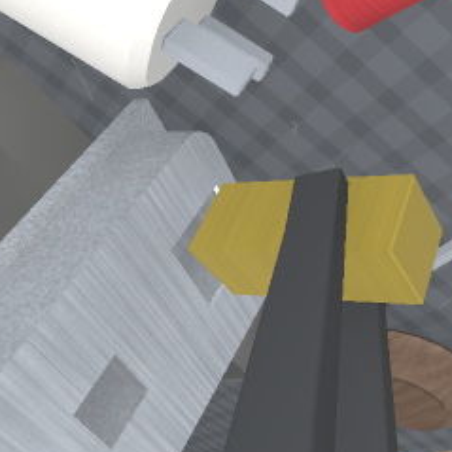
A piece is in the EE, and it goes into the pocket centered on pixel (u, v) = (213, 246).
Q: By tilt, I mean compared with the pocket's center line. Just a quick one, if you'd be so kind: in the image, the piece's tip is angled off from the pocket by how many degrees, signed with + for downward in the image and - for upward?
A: +4°

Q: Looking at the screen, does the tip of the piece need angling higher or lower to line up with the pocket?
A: Higher

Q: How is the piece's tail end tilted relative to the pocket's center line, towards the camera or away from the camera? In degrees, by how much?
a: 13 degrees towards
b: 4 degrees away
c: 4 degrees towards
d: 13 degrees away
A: c

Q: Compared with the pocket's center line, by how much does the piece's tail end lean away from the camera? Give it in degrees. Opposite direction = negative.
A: -4

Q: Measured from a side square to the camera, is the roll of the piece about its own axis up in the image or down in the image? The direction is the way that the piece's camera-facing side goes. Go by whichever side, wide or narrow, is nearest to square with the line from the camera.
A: Up

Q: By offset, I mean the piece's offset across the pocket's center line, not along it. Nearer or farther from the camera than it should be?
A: nearer

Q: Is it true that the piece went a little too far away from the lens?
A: No
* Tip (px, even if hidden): (226, 239)
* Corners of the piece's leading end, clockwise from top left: (221, 185), (259, 231), (231, 291), (188, 248)
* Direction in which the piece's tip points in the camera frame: [-0.88, 0.02, 0.47]
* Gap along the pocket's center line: 20.5 mm
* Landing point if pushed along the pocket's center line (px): (162, 233)
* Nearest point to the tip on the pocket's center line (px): (273, 252)
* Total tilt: 5 degrees
